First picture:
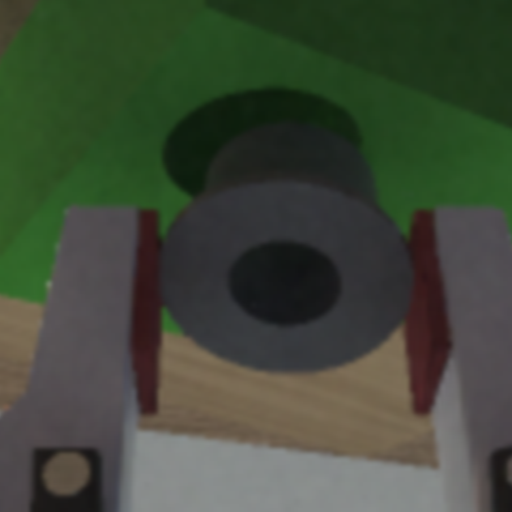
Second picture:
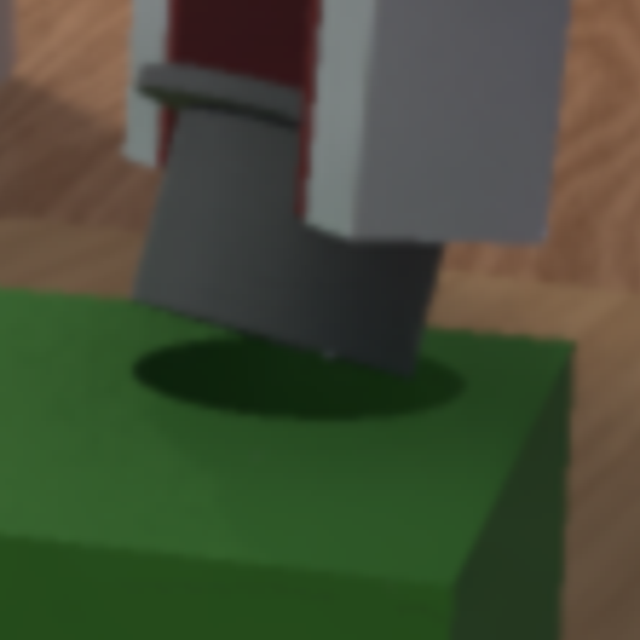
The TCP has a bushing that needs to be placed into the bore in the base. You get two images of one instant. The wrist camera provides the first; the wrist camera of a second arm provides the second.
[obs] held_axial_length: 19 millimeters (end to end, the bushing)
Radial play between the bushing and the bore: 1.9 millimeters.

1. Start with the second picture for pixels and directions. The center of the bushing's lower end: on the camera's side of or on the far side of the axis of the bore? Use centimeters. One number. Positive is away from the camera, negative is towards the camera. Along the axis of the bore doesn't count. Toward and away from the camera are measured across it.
-0.5
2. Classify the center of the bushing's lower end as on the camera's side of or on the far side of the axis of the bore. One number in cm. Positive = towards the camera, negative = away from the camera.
0.5
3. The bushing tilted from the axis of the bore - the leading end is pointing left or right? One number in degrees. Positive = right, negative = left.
-13
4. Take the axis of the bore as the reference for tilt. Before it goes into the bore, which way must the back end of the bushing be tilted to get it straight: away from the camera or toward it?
The back end must be tilted 15° toward the camera.
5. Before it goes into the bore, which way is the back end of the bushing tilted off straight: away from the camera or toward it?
The back end is tilted 15° away from the camera.
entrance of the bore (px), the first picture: [262, 153]
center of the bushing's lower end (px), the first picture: [290, 193]
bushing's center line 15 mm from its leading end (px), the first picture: [286, 263]
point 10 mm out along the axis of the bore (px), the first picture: [269, 212]
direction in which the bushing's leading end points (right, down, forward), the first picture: [0.07, -0.59, 0.81]
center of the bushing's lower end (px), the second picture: [269, 339]
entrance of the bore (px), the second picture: [298, 375]
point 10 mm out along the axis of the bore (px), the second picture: [302, 259]
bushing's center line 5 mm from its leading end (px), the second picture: [285, 280]
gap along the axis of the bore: 0.4 cm
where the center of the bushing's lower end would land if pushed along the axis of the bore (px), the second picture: [267, 389]
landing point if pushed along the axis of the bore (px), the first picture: [287, 169]
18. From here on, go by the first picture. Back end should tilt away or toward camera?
away
